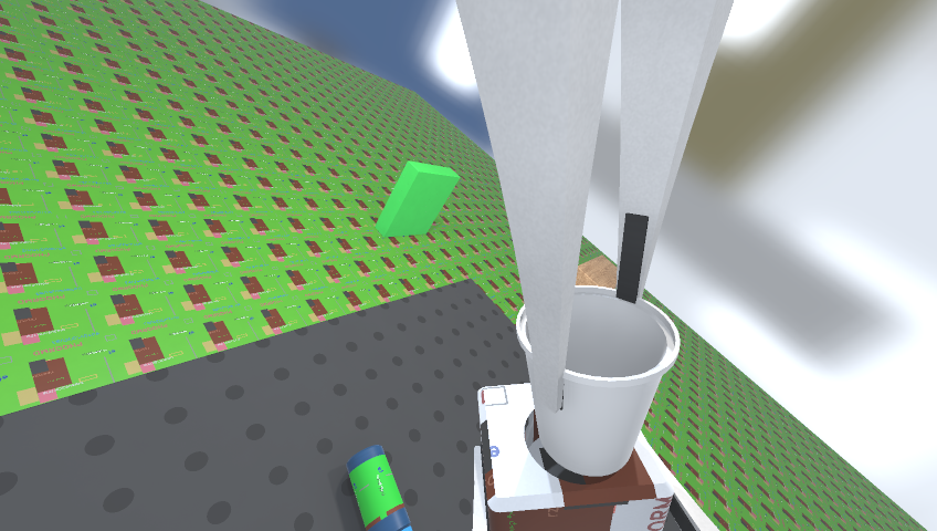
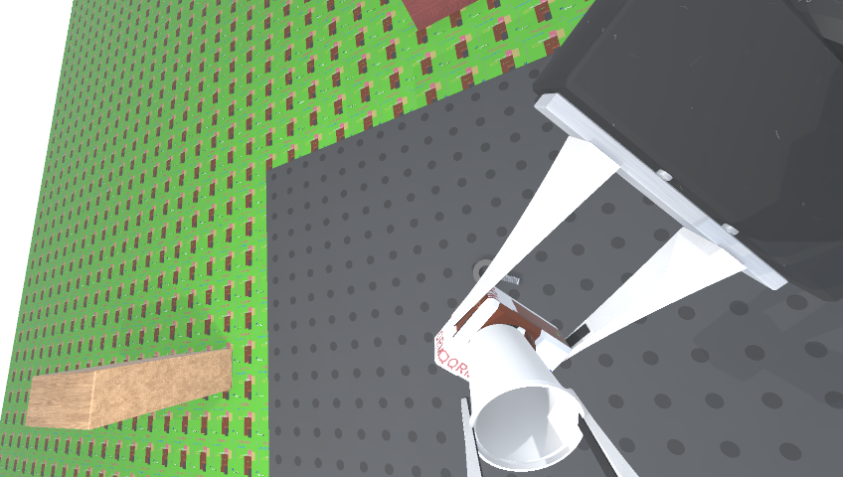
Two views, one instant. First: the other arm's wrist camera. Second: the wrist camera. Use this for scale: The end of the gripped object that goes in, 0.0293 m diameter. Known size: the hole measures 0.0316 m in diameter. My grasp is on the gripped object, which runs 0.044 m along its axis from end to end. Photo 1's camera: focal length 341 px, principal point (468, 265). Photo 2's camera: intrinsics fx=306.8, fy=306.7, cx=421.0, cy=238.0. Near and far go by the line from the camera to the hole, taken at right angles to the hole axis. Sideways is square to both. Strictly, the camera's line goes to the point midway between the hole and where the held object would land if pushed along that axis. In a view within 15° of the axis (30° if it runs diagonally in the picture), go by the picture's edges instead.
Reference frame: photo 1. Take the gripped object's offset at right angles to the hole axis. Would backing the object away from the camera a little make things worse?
Yes
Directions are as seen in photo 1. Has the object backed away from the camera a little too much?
Yes
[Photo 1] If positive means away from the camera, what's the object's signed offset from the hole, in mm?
+2.1 mm
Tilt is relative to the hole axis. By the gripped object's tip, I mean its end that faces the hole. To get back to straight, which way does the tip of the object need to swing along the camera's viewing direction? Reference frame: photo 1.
Toward the camera
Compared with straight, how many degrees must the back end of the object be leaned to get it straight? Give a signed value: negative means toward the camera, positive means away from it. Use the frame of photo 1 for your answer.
+2.0°
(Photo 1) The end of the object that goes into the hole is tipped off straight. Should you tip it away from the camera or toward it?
toward
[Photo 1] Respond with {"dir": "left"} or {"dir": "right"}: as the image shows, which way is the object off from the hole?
{"dir": "right"}
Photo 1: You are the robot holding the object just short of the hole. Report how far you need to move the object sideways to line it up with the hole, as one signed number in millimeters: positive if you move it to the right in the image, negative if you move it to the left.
-3.2 mm
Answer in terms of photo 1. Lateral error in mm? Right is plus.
3.2 mm
